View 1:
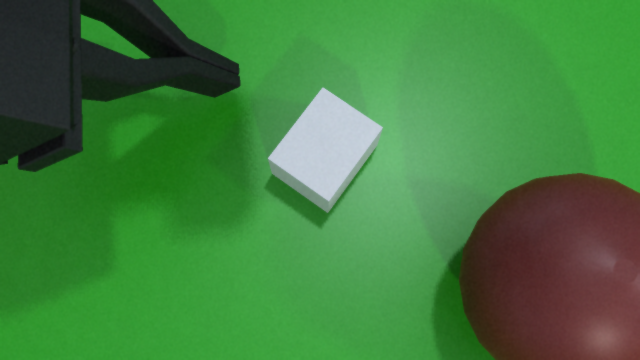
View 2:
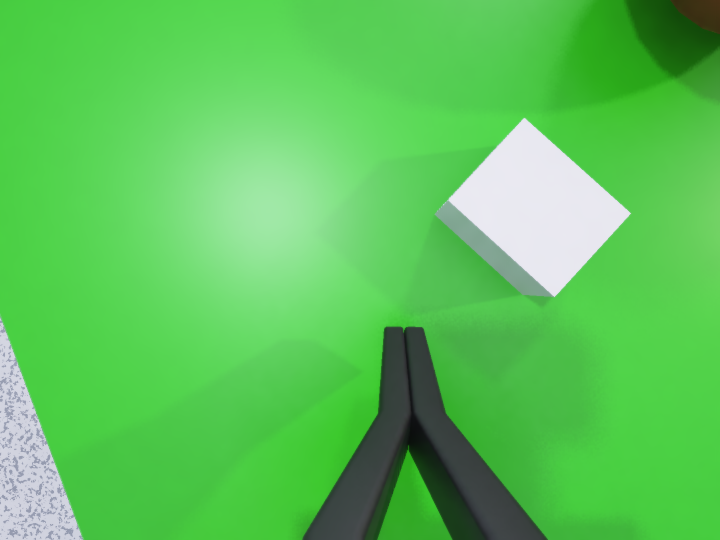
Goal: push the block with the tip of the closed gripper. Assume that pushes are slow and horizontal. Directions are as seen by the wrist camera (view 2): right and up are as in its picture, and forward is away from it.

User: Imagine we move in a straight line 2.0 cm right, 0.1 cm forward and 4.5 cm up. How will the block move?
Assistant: It slides, and turns clockwise by about 40° (seen from above).
